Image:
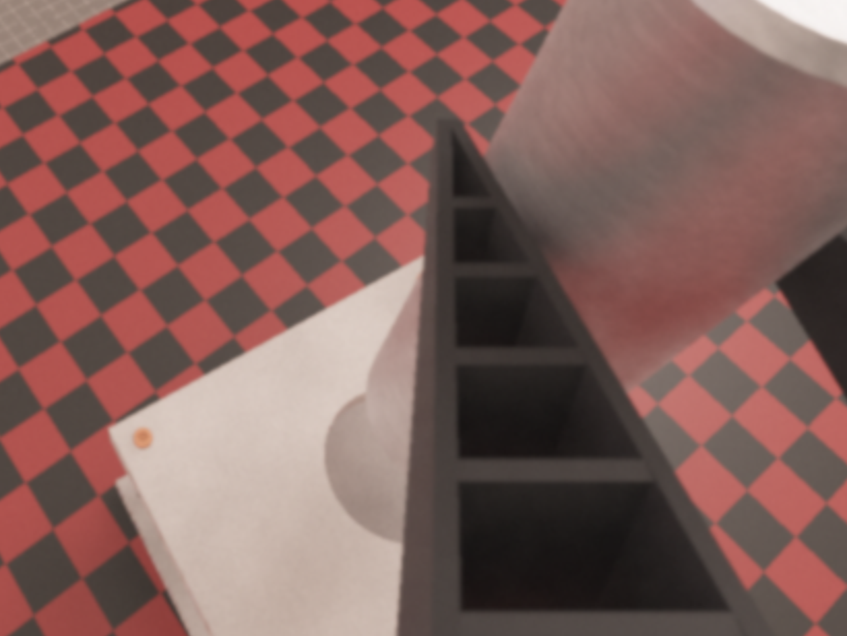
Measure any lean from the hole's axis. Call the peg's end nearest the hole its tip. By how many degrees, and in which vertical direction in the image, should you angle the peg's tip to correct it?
3° down
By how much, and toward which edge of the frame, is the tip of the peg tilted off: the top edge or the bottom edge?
3° toward the top edge
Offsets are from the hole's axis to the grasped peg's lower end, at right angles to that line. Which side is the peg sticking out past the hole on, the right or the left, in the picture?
right
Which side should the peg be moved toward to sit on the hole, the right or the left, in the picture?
left
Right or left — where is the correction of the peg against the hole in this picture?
Left
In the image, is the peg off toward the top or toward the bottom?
Top
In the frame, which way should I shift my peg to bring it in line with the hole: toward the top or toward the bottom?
bottom
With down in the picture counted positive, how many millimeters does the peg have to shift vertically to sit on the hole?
0.7 mm
